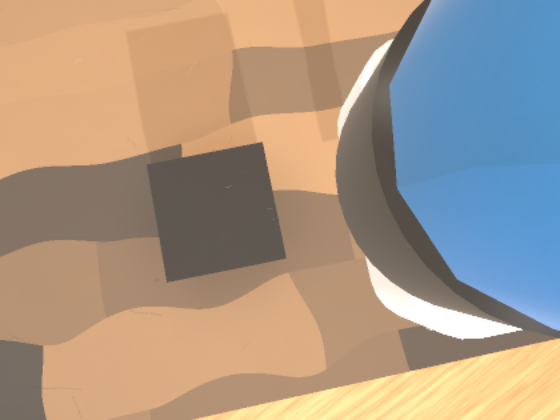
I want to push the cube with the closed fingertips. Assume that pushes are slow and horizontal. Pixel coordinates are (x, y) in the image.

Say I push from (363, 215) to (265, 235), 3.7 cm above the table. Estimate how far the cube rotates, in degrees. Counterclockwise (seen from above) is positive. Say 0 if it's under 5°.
-8
